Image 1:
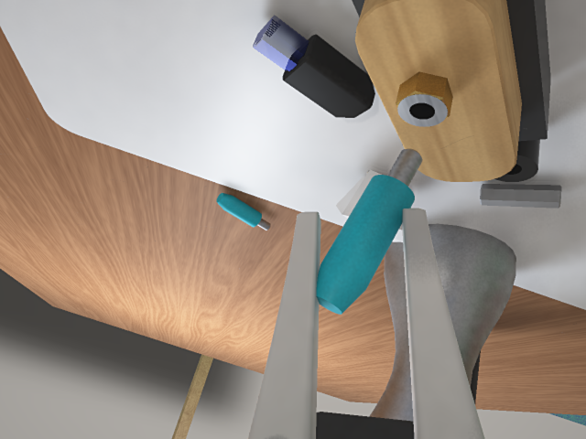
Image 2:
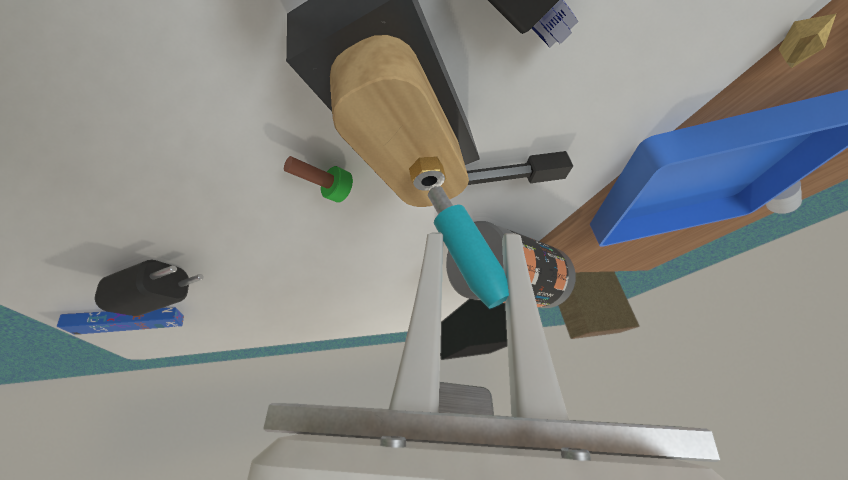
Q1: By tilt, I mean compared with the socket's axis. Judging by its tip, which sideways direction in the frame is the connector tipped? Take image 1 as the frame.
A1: Right
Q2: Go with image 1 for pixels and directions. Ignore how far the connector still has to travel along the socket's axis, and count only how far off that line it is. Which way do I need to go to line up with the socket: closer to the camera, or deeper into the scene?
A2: Closer to the camera.
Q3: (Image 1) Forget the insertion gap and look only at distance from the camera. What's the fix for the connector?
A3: Move it toward the camera.
